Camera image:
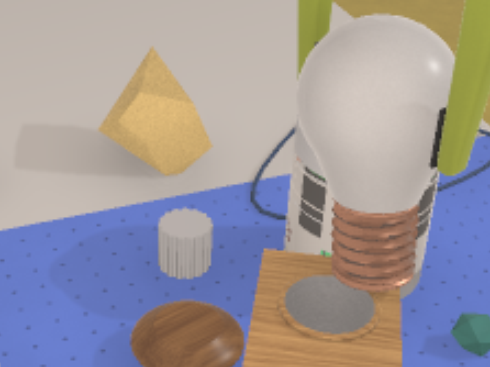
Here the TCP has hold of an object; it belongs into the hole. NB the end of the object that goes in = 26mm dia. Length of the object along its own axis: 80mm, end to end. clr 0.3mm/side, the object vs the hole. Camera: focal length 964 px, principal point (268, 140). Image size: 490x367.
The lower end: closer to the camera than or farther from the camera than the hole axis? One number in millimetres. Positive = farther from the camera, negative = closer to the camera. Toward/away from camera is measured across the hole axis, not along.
15.6
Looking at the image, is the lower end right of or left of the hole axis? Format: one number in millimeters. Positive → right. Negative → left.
11.3
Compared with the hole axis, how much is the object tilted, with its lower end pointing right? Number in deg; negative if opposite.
5.2
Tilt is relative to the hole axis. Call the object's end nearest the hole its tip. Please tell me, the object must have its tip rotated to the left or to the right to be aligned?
To the left.
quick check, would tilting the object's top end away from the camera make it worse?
yes
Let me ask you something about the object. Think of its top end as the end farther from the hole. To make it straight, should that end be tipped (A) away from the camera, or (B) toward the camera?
B
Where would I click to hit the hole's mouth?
(329, 303)
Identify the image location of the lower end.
(372, 272)
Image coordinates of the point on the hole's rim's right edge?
(374, 310)
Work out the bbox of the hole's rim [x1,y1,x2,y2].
[284, 275, 374, 333]
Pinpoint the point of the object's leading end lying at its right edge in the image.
(411, 275)
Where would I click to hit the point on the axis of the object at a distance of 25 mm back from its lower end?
(375, 197)
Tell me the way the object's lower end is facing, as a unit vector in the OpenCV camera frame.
[0.00, 0.93, 0.36]
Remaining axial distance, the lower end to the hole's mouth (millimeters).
2.0 mm
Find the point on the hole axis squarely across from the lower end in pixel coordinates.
(330, 297)
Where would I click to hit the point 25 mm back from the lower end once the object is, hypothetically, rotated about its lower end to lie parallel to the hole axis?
(383, 203)
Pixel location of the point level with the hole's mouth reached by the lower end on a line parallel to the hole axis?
(371, 277)
